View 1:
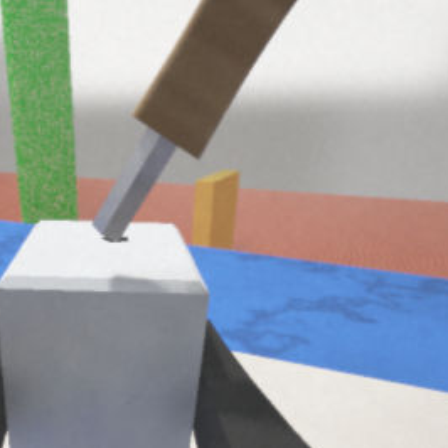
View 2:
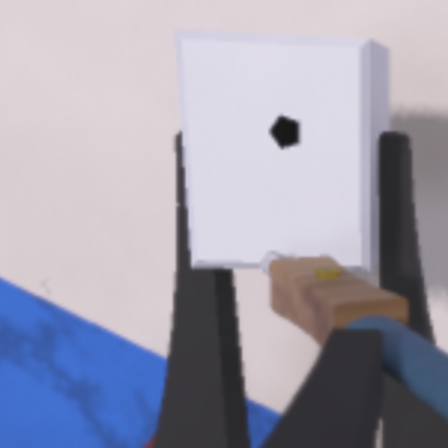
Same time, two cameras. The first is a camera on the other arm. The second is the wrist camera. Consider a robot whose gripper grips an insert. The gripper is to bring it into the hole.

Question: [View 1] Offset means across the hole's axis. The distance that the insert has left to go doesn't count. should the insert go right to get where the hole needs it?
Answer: yes
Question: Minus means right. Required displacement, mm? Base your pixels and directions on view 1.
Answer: -1.5 mm
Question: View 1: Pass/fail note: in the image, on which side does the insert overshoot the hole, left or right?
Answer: Left
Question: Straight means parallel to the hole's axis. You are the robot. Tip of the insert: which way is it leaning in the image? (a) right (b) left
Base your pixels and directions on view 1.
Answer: b
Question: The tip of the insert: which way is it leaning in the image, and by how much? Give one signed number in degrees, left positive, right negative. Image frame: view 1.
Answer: 29.3°
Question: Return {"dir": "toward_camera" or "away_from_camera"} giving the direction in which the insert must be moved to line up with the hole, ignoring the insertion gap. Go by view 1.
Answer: {"dir": "away_from_camera"}
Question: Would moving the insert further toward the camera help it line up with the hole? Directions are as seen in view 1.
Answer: No
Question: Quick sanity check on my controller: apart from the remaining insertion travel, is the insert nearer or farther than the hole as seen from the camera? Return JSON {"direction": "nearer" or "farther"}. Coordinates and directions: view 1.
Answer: {"direction": "nearer"}
